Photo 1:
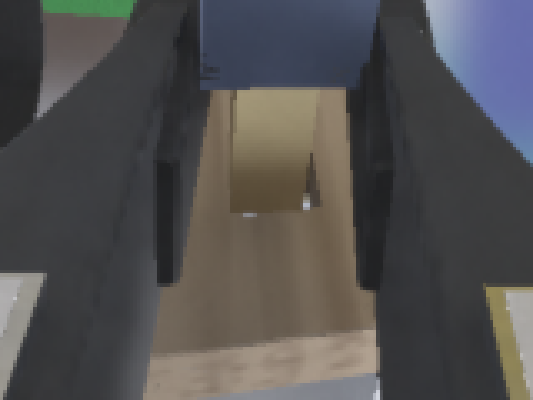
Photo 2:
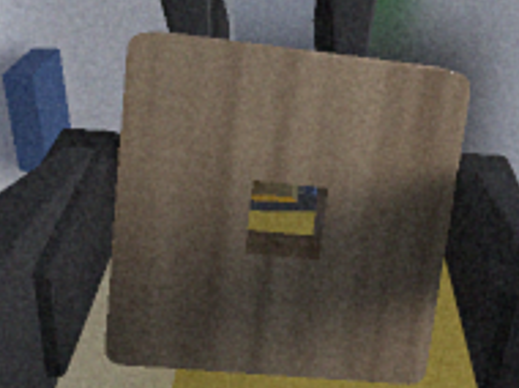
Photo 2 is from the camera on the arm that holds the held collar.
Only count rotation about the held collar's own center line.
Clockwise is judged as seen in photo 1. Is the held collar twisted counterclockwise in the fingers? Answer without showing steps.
yes
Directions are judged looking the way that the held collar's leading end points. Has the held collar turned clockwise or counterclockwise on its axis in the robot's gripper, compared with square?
clockwise
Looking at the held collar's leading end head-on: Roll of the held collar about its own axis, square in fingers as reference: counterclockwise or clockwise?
counterclockwise
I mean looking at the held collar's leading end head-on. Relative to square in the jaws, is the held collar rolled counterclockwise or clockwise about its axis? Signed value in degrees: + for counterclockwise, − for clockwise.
+3.3
